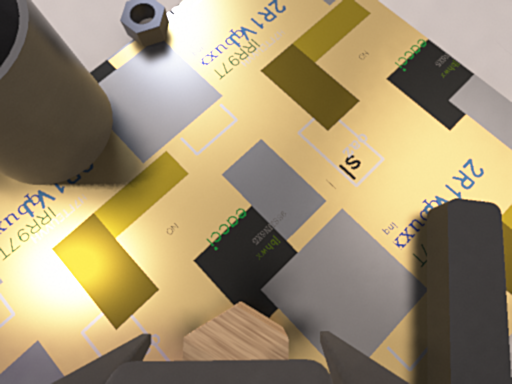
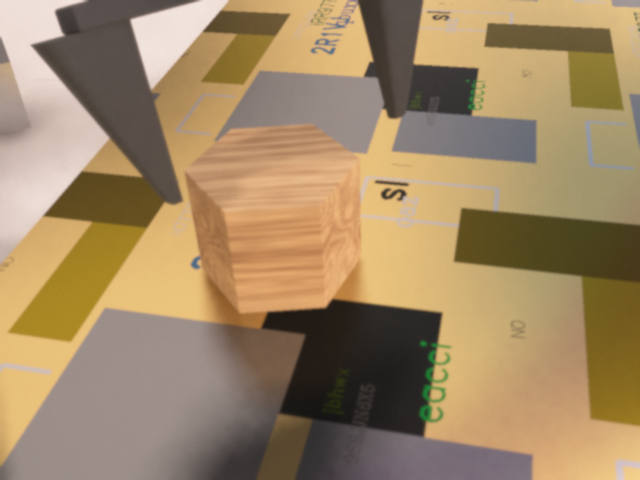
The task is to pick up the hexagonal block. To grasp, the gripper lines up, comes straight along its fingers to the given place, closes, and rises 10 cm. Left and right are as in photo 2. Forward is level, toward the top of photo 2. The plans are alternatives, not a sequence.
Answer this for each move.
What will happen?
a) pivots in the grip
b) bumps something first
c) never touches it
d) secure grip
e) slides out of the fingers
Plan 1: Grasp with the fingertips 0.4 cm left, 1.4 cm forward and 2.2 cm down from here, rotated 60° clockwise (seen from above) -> d
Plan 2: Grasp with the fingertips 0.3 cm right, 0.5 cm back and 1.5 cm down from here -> e
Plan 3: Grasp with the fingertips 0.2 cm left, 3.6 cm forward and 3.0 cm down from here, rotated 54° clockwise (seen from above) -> e
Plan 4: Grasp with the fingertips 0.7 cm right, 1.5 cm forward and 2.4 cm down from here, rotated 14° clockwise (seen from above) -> b
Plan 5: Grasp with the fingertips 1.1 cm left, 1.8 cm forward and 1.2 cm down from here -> d
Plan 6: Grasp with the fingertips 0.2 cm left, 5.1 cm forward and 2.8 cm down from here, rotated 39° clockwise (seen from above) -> c
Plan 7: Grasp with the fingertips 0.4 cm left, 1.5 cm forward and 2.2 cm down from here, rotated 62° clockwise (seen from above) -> d
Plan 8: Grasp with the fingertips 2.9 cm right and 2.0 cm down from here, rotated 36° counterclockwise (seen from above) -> c
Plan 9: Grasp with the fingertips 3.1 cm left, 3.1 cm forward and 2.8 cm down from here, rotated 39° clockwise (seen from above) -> b
